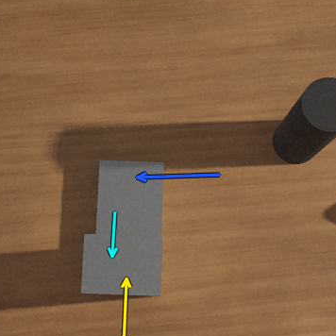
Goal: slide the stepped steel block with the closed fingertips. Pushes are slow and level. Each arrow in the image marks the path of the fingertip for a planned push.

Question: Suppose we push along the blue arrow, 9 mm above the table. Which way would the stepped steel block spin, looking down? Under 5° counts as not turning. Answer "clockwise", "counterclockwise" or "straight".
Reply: counterclockwise
